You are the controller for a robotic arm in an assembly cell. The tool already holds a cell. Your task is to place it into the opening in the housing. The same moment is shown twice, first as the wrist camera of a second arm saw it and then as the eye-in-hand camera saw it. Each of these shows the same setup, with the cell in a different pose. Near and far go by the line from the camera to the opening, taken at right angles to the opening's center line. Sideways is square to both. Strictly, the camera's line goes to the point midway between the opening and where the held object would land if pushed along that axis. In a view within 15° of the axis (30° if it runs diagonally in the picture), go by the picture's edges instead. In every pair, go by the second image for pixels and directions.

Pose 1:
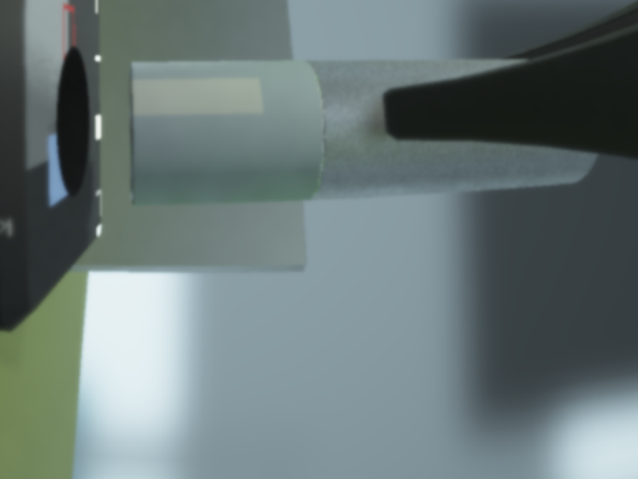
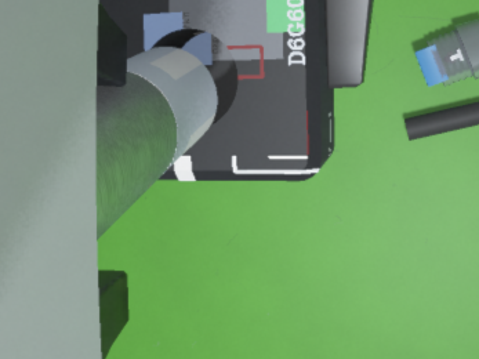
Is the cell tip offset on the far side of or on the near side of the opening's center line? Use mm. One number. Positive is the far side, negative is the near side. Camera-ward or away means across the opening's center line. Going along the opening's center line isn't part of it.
+2.1
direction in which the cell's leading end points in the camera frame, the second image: [0.16, -0.34, 0.93]

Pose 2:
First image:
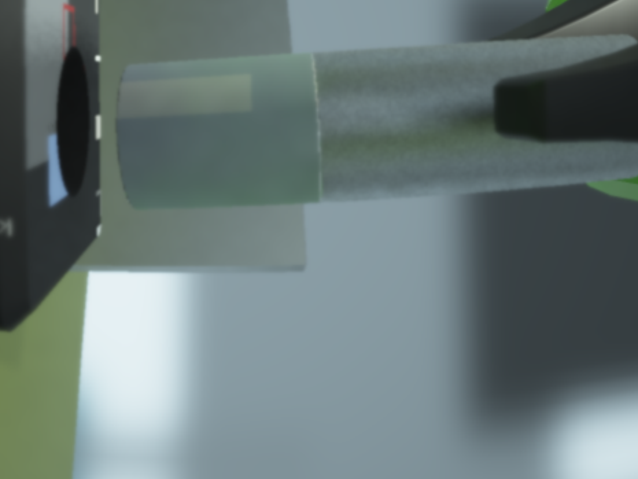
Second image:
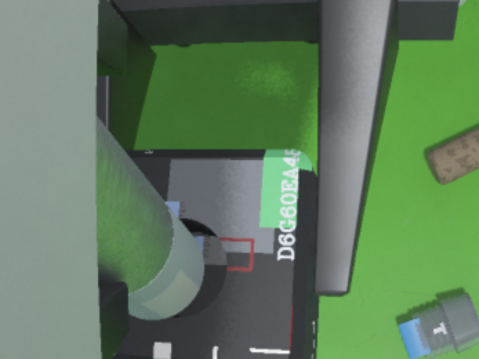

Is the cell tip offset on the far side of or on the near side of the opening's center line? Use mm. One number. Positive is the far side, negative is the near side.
+1.4
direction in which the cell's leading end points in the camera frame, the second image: [0.09, 0.31, 0.95]
